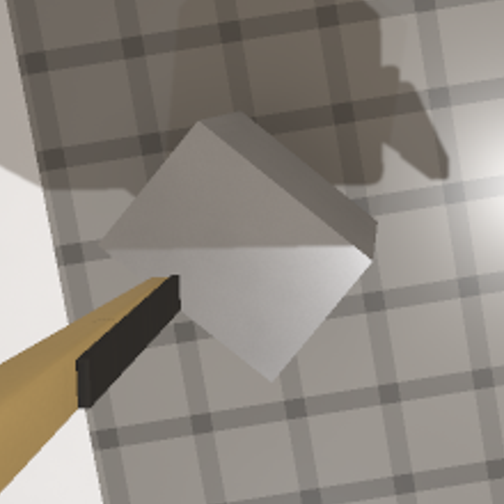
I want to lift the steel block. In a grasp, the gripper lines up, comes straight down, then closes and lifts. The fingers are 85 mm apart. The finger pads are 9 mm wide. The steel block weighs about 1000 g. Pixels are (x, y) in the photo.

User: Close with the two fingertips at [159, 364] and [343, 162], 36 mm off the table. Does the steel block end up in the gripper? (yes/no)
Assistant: yes
